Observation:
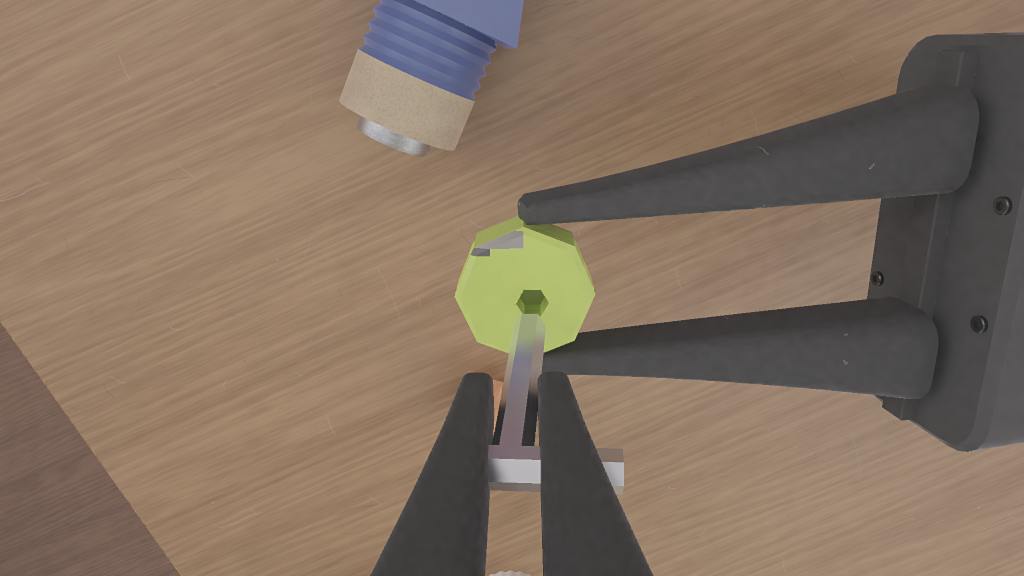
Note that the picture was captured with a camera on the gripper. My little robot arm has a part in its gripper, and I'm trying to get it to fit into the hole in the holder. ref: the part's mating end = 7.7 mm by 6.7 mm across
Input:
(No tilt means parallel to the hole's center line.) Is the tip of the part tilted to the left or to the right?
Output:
The tip is tilted to the right.

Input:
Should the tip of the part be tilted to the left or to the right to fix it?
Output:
The tip should be tilted to the left.

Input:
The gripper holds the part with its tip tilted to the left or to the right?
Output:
The tip is tilted to the right.

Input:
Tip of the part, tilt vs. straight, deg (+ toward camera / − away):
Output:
4°

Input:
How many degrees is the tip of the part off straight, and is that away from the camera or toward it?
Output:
4°, toward the camera

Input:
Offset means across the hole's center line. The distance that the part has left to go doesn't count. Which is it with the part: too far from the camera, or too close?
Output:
Too far from the camera, 1 mm.

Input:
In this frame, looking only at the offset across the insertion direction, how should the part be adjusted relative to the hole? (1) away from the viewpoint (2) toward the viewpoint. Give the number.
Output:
2

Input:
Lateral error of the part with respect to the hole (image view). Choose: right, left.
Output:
Left
